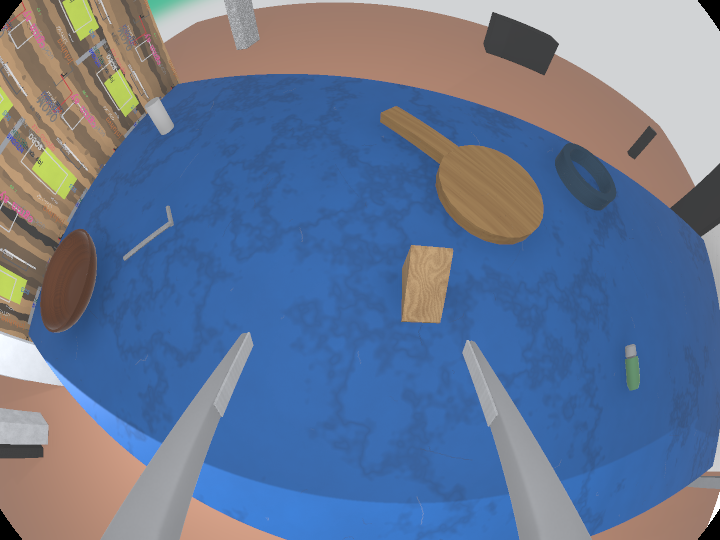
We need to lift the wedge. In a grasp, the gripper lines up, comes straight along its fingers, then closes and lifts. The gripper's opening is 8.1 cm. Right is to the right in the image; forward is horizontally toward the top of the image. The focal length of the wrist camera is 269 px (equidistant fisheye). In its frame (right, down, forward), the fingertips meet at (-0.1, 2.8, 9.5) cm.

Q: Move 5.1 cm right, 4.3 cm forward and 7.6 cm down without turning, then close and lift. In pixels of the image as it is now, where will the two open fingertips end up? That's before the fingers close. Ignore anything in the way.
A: (373, 293) and (483, 295)

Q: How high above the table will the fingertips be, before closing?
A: 2.1 cm

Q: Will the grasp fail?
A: Yes
